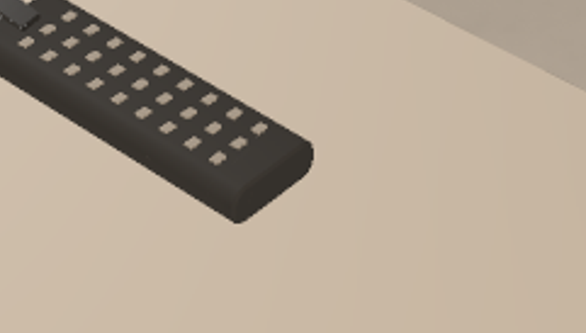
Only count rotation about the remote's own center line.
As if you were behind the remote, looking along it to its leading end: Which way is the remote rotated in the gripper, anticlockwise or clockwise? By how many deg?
11.9° anticlockwise
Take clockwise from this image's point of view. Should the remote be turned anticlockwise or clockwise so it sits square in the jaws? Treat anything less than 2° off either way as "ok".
anticlockwise
